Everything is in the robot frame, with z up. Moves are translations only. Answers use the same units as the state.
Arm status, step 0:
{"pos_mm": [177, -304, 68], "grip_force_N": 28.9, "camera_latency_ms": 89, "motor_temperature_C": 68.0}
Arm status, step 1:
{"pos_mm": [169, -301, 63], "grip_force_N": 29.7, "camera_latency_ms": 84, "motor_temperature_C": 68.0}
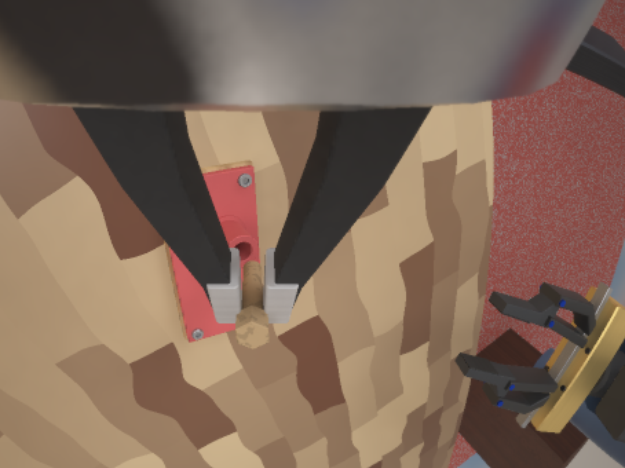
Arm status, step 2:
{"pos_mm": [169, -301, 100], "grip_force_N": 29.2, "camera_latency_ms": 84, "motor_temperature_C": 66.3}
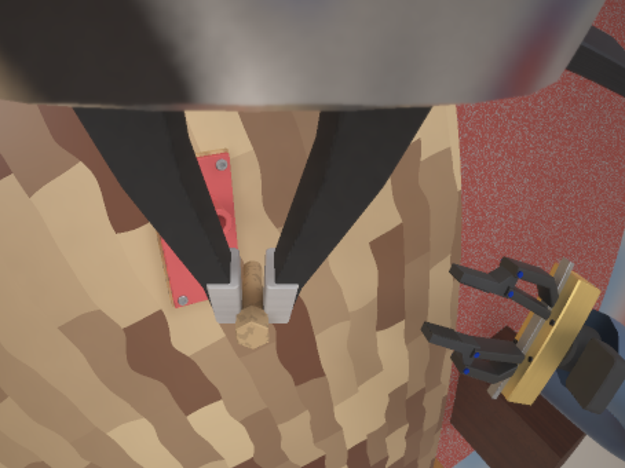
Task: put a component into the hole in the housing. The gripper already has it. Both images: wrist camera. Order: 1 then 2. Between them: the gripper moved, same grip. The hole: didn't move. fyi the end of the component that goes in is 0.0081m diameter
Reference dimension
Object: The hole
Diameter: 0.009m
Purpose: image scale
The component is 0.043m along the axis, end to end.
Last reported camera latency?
84 ms

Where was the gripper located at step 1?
[169, -301, 63]

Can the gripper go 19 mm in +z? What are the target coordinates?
[169, -301, 119]

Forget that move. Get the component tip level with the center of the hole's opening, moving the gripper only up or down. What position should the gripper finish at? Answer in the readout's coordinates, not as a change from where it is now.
[169, -301, 54]
